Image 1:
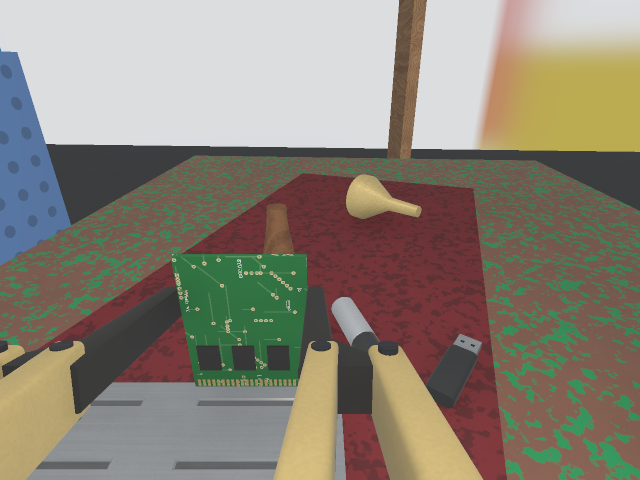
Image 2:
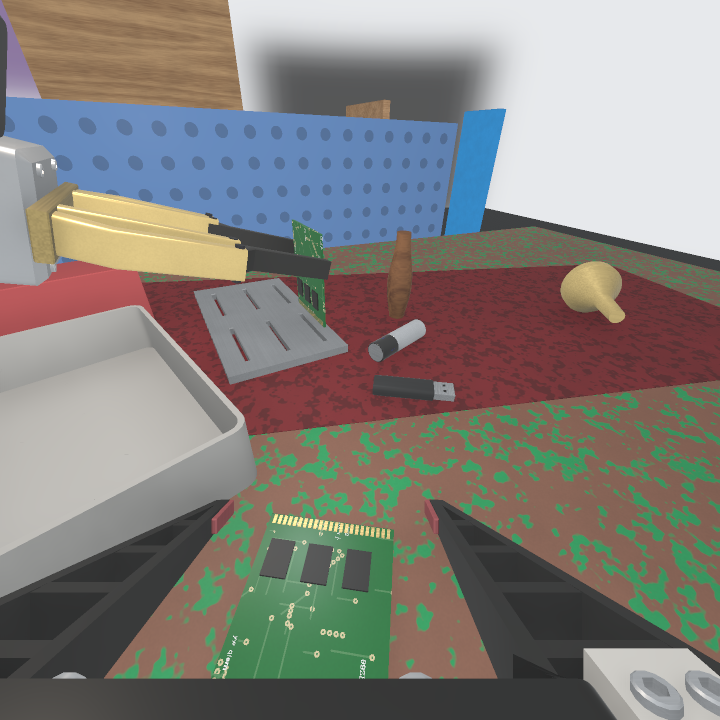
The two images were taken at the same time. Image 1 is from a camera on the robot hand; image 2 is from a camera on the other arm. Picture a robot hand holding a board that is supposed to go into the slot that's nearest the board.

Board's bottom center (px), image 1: (252, 385)
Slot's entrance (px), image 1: (254, 401)
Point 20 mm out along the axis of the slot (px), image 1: (250, 367)
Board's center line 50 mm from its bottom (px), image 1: (242, 285)
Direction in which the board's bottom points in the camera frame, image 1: [0.00, 0.91, 0.42]
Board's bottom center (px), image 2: (311, 314)
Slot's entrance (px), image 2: (312, 326)
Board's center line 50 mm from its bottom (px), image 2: (307, 246)
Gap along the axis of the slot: 10 mm
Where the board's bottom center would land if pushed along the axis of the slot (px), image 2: (312, 326)
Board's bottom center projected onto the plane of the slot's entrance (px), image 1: (254, 401)
